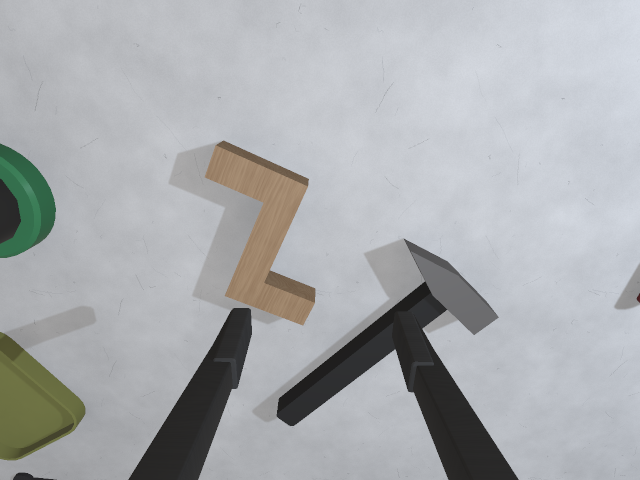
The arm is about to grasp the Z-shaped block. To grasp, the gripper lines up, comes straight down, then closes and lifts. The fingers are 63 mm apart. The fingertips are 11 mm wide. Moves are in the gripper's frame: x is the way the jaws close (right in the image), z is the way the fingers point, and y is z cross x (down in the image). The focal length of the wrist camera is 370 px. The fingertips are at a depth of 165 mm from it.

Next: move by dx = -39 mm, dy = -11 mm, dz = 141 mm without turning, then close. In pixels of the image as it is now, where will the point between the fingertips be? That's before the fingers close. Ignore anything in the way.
[271, 203]

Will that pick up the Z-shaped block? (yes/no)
yes

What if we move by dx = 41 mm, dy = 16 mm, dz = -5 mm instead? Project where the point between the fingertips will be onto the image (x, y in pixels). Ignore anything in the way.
[412, 360]

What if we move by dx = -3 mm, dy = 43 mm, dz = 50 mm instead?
[315, 333]
